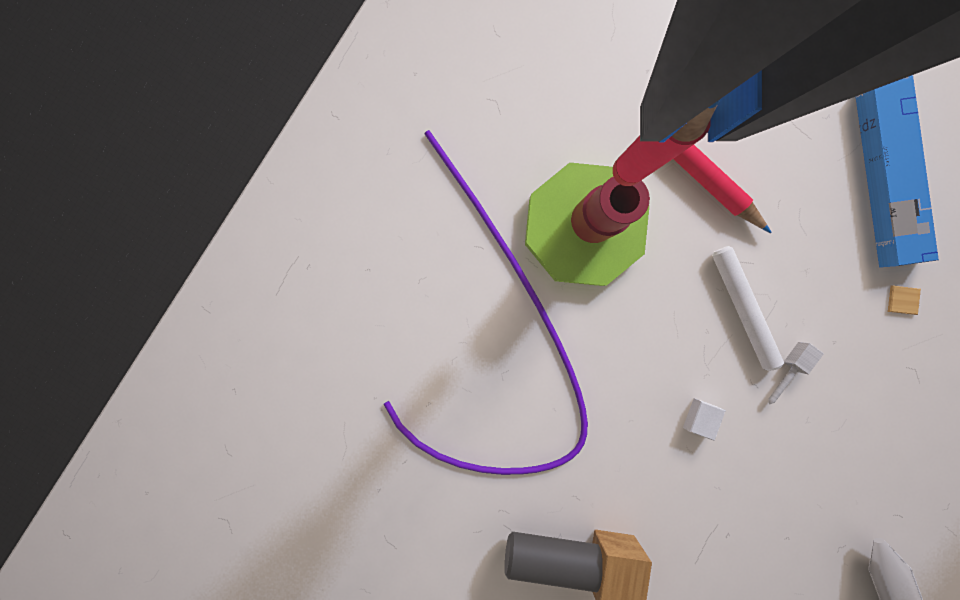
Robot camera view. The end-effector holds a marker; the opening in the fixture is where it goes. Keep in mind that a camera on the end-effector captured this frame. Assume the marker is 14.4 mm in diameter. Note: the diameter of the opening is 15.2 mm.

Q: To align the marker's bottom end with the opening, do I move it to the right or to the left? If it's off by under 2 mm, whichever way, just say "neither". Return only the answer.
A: right

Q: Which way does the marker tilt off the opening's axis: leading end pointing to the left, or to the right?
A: right

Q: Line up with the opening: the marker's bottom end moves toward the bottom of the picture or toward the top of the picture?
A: down

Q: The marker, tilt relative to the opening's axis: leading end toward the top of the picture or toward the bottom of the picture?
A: up

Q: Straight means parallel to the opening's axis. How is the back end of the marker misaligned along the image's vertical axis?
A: Tilted down

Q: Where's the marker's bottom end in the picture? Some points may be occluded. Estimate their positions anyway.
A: [628, 170]

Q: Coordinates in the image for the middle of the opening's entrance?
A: [624, 198]

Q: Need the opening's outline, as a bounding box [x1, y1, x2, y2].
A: [609, 183, 639, 213]

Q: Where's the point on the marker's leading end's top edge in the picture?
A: [628, 156]

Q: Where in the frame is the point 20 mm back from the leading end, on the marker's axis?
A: [639, 160]

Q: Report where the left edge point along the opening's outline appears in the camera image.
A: [609, 198]

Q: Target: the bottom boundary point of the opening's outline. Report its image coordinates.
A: [624, 213]

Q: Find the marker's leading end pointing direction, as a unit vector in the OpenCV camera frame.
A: [0.07, -0.07, 1.00]

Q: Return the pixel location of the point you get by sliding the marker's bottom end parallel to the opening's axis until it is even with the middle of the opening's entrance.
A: [613, 183]
